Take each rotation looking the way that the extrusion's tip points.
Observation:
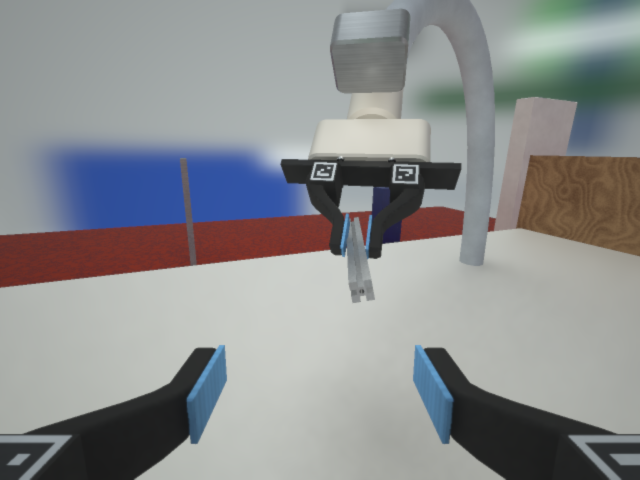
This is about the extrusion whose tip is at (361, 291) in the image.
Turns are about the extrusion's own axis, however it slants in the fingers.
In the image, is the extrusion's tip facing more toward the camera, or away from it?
toward
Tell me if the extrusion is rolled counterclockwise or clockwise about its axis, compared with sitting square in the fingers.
clockwise
